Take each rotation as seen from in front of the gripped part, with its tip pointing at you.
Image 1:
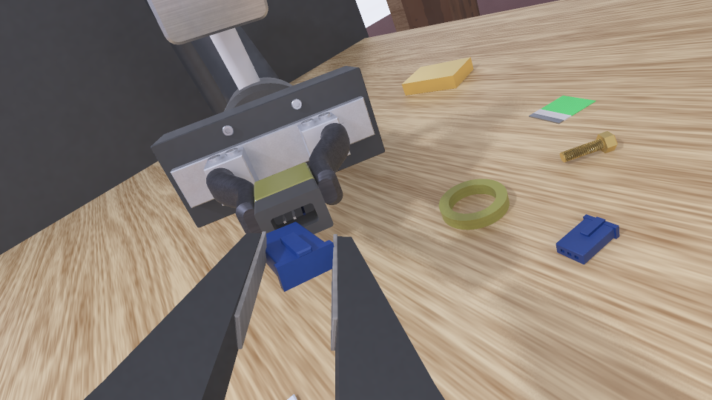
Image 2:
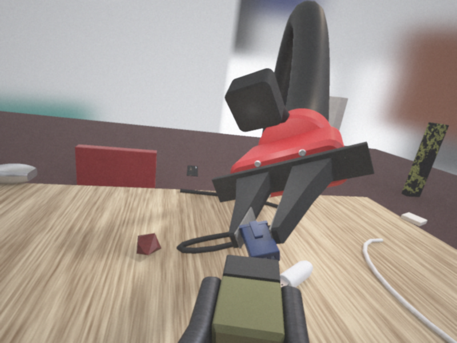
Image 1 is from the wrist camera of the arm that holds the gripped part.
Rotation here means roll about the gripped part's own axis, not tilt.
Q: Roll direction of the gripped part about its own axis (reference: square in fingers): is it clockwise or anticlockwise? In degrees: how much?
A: clockwise, 17.7°
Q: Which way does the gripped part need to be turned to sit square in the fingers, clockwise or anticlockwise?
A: anticlockwise
